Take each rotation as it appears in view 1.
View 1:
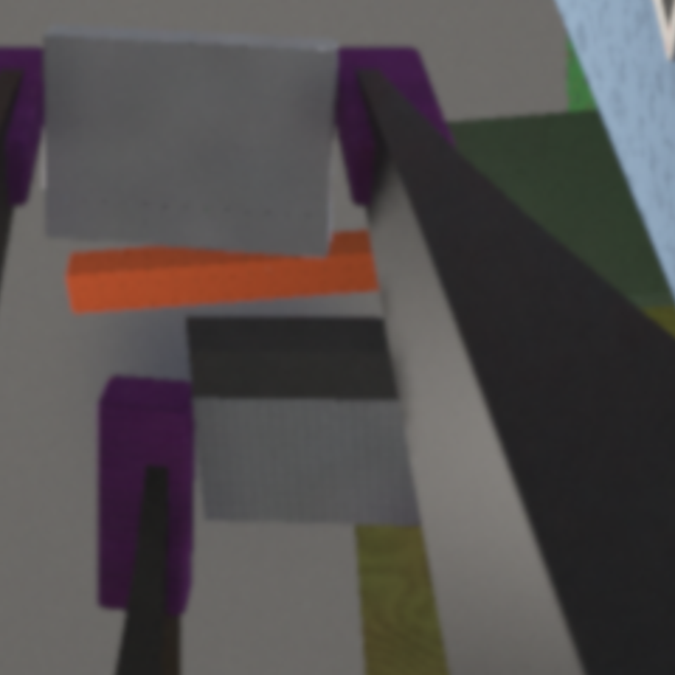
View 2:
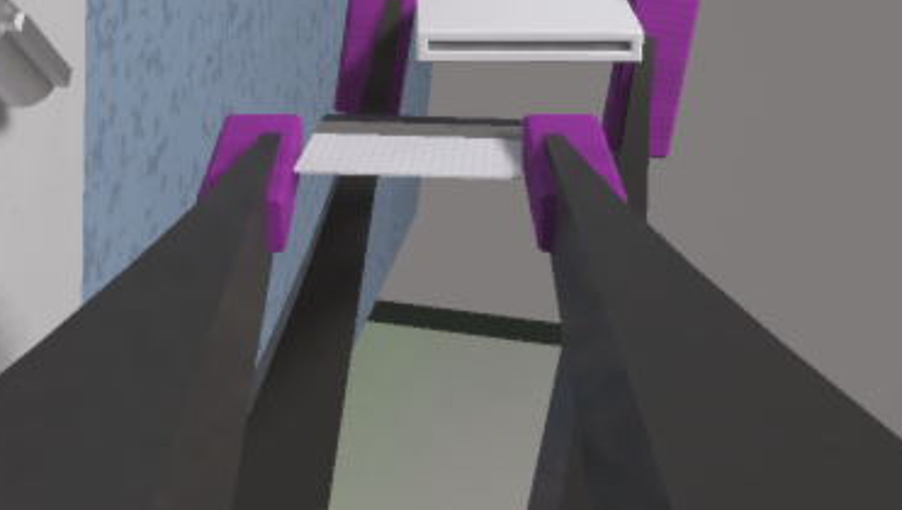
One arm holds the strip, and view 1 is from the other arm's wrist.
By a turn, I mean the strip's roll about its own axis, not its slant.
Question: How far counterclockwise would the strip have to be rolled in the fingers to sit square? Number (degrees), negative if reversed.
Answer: 0
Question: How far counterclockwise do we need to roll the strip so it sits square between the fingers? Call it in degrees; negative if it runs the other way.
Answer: 0
